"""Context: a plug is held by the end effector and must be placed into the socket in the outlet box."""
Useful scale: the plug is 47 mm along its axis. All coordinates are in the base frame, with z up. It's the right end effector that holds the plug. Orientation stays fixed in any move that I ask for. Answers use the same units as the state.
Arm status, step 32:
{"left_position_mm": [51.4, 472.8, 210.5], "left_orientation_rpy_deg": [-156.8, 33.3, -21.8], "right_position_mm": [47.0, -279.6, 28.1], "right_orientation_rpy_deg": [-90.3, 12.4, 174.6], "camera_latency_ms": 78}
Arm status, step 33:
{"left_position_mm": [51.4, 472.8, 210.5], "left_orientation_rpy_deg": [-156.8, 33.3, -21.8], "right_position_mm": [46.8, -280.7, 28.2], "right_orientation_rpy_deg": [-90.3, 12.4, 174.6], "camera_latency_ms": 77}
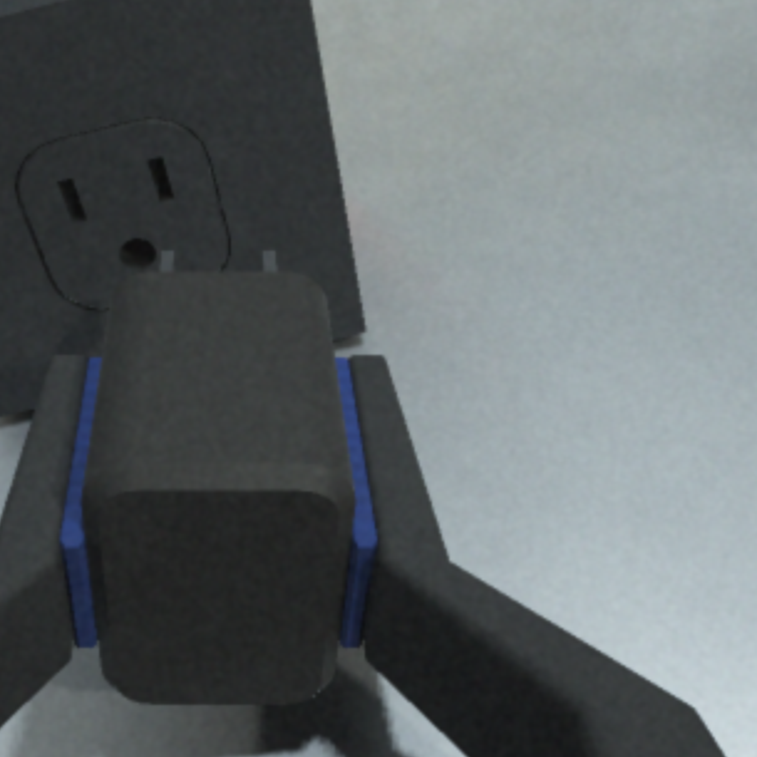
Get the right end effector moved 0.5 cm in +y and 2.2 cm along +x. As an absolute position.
[68.8, -275.7, 28.2]
